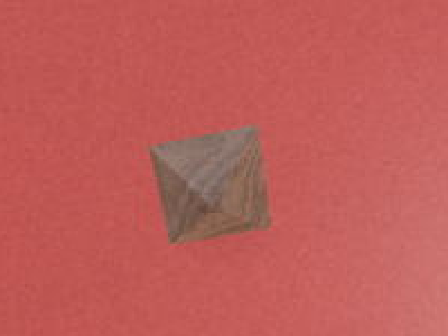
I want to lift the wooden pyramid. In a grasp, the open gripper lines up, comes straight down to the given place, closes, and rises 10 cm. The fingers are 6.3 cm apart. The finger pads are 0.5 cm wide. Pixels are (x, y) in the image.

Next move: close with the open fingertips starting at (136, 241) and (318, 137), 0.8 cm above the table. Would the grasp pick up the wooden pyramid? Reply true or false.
false
